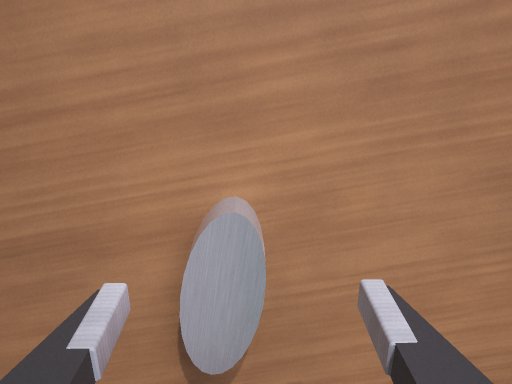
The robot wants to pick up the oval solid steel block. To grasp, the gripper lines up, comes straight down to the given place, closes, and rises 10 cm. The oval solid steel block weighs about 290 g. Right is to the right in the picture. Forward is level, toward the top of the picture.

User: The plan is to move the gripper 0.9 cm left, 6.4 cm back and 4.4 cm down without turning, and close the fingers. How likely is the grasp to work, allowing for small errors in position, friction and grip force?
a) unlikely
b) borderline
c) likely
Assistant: b
